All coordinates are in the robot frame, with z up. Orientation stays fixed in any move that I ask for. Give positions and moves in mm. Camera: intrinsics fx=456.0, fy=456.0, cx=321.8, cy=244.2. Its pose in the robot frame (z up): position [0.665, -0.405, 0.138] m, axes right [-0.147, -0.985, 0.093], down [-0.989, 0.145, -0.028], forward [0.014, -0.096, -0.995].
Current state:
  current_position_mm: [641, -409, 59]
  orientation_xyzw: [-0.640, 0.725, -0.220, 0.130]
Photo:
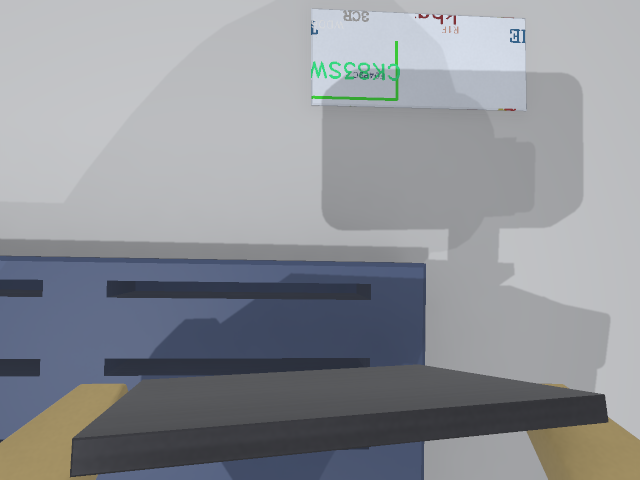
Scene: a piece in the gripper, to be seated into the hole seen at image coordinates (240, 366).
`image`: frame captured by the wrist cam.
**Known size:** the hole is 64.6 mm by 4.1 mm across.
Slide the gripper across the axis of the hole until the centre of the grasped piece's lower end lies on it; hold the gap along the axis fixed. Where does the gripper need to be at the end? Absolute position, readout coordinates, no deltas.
[644, -397, 59]
